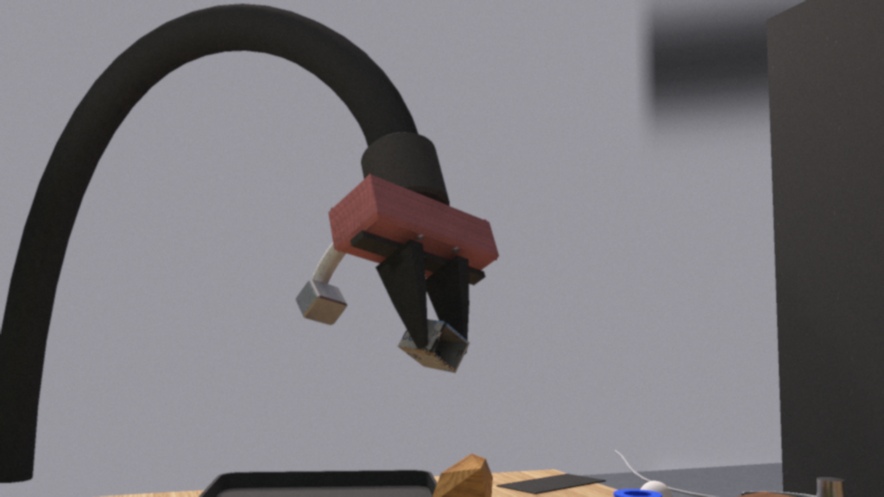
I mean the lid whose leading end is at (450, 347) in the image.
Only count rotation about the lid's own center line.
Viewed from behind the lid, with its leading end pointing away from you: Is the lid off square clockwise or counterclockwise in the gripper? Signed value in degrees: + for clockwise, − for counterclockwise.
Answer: -20

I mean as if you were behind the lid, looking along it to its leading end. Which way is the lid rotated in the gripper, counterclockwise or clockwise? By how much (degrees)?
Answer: 20° counterclockwise

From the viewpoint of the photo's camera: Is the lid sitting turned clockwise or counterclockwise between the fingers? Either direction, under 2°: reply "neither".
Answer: Clockwise
